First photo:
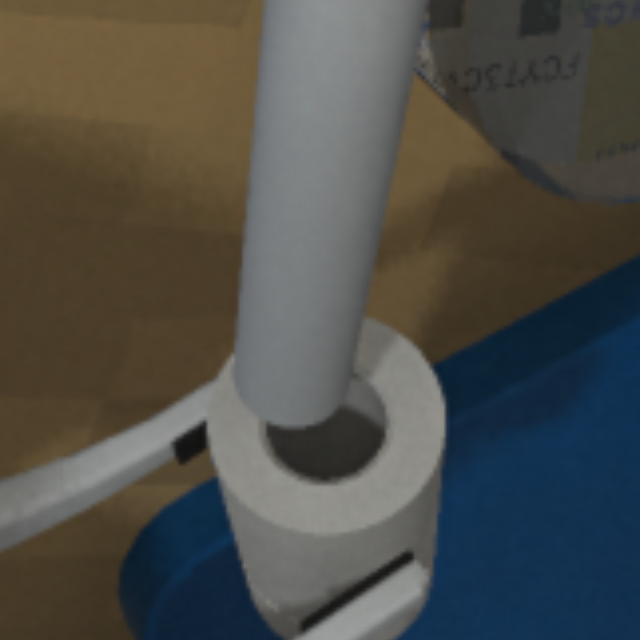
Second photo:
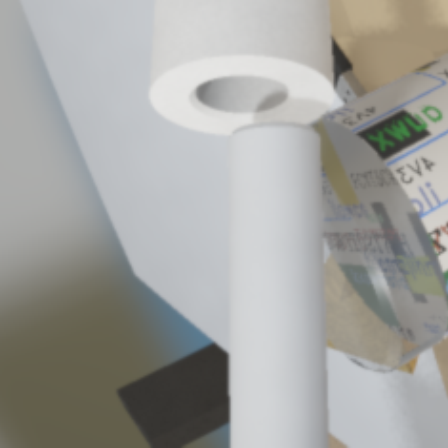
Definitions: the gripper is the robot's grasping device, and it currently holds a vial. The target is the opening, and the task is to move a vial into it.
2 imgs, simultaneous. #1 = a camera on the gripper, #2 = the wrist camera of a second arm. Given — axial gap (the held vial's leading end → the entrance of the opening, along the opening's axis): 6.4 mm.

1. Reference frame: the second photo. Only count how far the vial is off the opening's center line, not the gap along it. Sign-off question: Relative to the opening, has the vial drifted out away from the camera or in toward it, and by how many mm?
In toward the camera, 1 mm
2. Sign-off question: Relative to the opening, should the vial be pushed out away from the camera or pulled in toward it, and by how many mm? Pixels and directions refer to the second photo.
Out away from the camera, 1 mm
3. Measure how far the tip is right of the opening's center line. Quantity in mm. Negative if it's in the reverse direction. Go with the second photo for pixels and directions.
5
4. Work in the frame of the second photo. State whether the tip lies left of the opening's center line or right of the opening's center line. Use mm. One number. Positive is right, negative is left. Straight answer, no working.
5
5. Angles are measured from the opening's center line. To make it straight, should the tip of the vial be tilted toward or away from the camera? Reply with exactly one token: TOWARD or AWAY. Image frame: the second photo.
AWAY
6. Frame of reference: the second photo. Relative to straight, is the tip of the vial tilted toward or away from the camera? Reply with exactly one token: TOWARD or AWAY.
TOWARD
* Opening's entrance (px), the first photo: [326, 420]
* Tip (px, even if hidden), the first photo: [291, 378]
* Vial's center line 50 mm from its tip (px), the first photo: [324, 152]
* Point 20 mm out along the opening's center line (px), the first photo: [320, 361]
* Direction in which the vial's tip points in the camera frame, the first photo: [-0.08, 0.61, 0.79]
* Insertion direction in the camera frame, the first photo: [0.02, 0.54, 0.84]
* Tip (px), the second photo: [273, 132]
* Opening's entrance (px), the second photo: [242, 99]
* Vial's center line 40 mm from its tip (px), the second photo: [279, 396]
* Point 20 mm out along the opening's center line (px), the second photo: [242, 220]
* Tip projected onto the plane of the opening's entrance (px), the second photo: [273, 95]
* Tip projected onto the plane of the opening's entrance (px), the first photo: [293, 396]
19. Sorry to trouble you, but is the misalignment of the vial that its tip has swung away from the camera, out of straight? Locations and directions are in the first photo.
No
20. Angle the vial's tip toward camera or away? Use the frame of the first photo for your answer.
away
